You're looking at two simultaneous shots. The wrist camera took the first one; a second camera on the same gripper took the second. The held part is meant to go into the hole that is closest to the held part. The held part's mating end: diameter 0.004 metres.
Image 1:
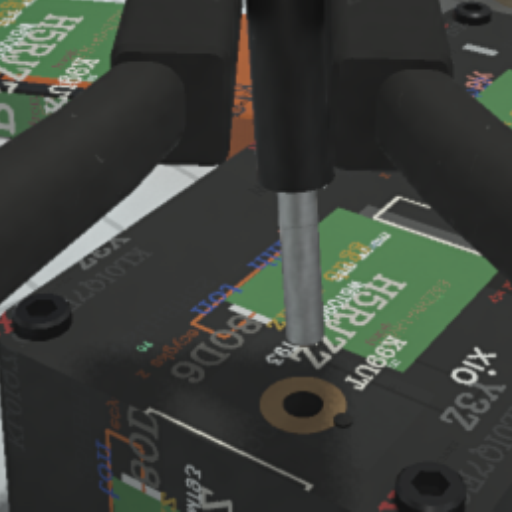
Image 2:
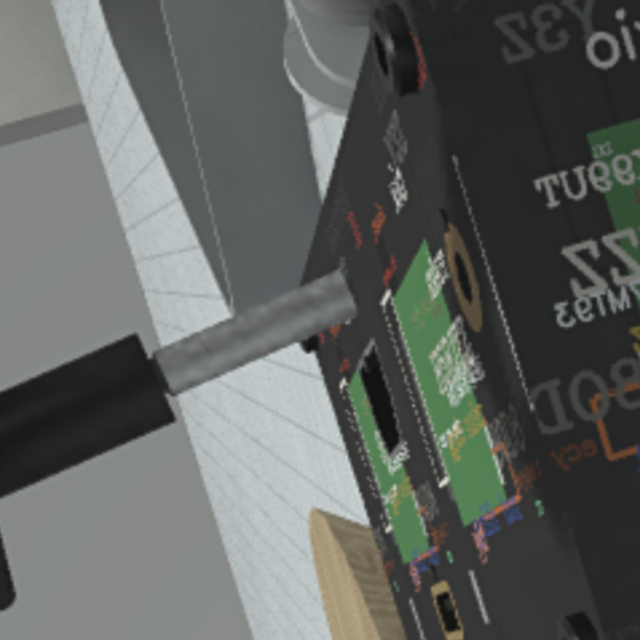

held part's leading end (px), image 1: [305, 340]
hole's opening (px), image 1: [303, 404]
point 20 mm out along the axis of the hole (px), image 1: [303, 241]
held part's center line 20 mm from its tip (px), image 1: [294, 158]
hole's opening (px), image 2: [463, 277]
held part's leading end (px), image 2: [354, 290]
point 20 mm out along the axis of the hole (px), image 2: [239, 345]
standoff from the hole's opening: 10 mm
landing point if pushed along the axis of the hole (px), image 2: [461, 258]
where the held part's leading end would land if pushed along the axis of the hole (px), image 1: [305, 417]

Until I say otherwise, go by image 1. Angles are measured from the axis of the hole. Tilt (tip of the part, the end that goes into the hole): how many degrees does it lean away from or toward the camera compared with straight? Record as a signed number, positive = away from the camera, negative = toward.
-6°

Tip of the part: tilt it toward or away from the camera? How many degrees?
Away, 6°

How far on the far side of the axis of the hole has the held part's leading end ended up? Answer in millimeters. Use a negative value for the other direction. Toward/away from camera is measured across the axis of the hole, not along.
-2

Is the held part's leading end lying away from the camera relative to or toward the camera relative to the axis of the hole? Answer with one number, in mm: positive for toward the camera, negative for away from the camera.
+2

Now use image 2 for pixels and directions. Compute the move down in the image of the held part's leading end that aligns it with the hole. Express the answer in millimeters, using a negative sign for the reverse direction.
+2

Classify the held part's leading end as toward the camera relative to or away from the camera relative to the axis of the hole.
toward

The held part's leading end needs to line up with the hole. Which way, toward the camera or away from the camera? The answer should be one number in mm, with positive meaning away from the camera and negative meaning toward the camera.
+1
